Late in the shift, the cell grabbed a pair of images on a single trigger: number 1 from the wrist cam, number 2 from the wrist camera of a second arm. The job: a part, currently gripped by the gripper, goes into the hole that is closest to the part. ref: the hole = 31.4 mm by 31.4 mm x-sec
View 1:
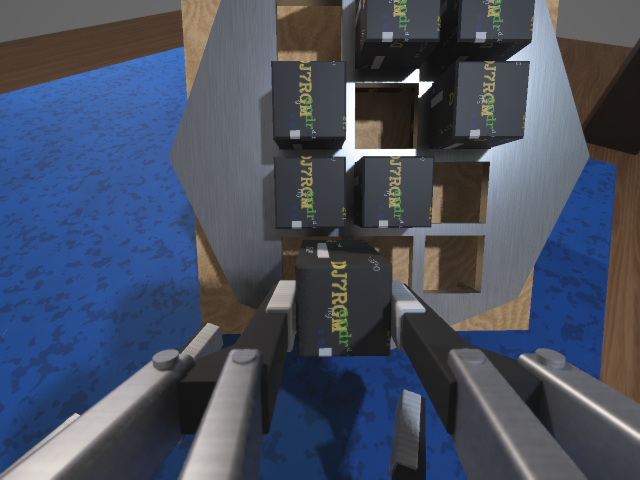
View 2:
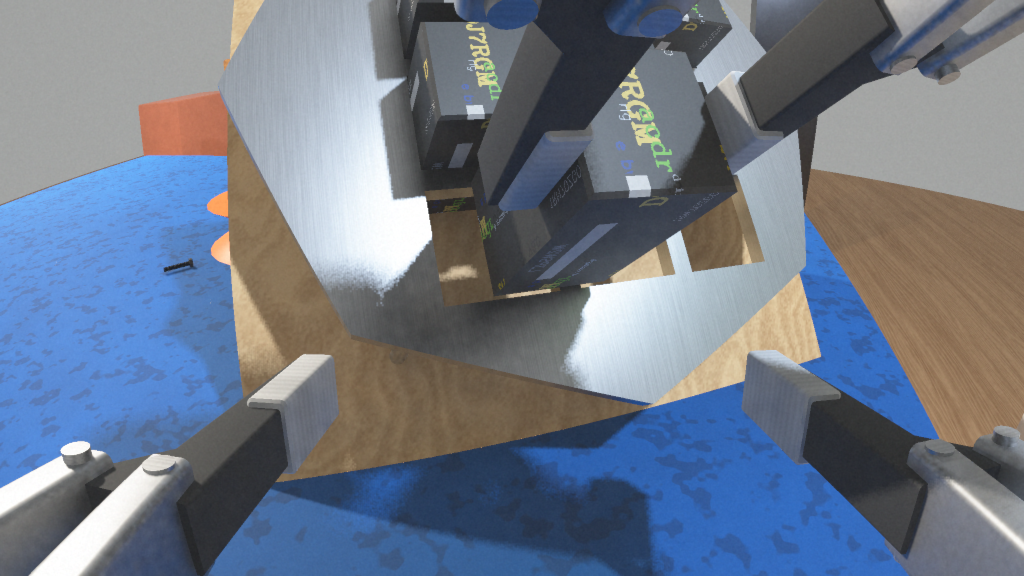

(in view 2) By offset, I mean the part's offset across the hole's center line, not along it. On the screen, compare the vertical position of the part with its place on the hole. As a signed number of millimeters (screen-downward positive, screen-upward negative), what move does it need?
+1.6 mm
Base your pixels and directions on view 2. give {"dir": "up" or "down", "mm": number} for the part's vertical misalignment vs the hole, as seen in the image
{"dir": "up", "mm": 1.6}
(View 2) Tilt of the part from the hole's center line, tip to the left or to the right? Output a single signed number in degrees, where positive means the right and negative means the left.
0
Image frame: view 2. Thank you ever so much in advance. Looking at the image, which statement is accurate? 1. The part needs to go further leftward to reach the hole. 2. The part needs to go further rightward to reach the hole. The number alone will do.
1
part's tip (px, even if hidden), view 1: (333, 269)
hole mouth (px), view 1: (311, 266)
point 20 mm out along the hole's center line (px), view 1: (311, 276)
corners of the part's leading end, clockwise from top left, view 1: (304, 241), (361, 241), (360, 296), (305, 296)
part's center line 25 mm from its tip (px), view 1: (336, 282)
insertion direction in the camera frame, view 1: [-0.02, -0.14, 0.99]
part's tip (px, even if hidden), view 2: (537, 233)
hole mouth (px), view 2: (492, 240)
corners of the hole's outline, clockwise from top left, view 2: (424, 191), (535, 182), (560, 290), (444, 306)
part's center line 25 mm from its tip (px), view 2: (573, 193)
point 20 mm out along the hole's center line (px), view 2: (514, 211)
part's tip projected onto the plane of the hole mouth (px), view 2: (531, 239)
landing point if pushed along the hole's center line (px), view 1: (332, 267)
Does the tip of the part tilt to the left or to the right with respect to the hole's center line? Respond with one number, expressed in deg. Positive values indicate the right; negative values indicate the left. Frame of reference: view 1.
0
